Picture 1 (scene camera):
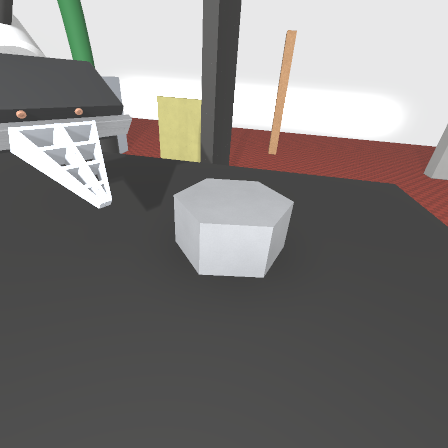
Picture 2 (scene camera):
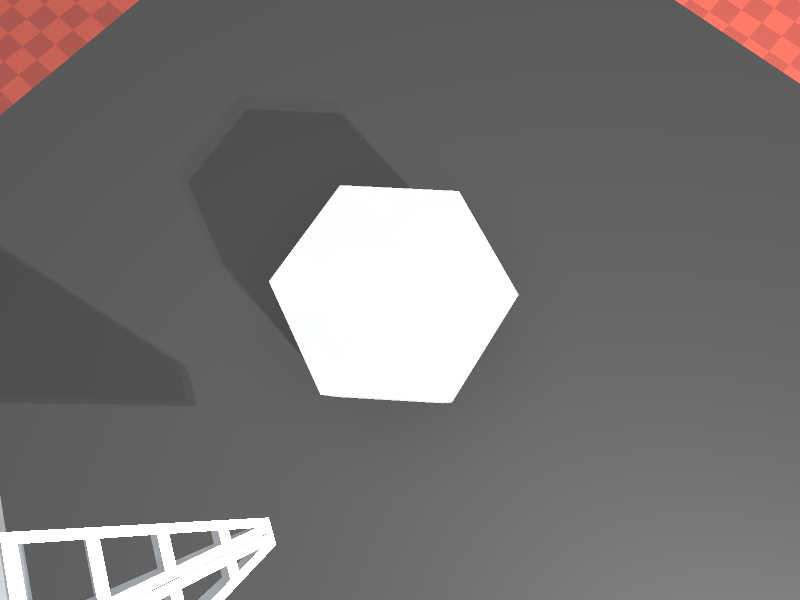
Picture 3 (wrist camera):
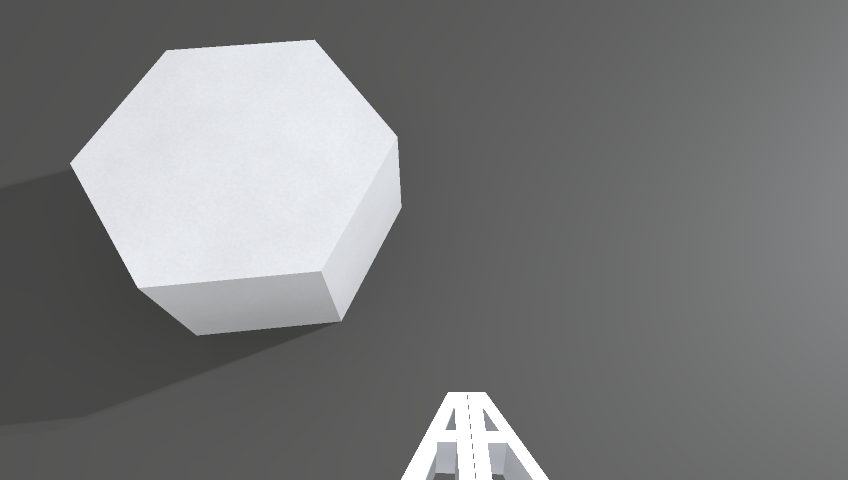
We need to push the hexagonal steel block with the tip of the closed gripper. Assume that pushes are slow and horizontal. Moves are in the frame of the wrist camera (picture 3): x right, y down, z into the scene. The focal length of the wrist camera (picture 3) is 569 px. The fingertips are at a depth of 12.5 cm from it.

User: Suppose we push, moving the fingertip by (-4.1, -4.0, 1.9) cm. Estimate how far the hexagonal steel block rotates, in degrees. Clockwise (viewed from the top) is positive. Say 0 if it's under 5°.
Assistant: 0

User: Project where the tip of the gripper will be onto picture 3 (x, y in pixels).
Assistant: (300, 223)

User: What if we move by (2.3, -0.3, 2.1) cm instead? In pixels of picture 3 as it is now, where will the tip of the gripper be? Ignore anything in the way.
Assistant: (549, 368)

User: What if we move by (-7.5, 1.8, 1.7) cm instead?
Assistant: (161, 452)
